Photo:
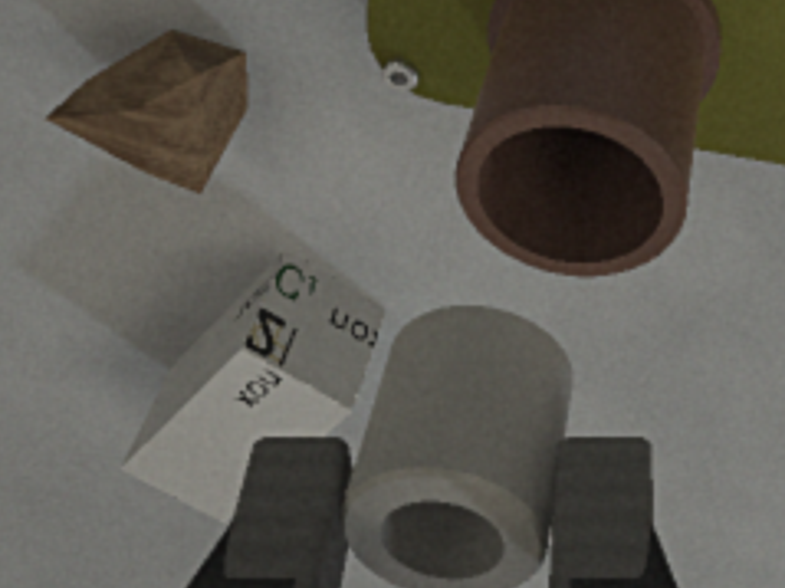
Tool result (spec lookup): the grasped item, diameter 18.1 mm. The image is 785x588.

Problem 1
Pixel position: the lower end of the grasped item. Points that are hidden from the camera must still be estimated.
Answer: (481, 370)
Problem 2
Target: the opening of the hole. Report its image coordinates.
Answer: (569, 197)
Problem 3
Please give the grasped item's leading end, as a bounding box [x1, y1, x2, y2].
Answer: [390, 305, 573, 431]
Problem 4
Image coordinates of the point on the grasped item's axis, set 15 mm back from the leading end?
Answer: (449, 509)
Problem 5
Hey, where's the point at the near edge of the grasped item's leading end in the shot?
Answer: (495, 308)
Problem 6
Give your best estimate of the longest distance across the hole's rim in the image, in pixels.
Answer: 188 px
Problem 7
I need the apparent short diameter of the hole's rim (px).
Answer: 133 px
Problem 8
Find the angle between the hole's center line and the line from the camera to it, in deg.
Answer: 46°
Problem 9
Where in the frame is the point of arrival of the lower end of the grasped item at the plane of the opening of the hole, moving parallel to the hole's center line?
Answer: (534, 165)
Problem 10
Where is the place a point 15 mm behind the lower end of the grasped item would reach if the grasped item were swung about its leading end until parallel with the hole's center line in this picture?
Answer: (444, 512)
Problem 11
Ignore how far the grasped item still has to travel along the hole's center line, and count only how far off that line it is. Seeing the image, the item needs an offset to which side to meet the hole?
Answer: The right
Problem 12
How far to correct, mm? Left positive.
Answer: -4.8 mm
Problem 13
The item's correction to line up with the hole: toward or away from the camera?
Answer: Away
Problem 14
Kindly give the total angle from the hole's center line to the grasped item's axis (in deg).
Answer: 3°
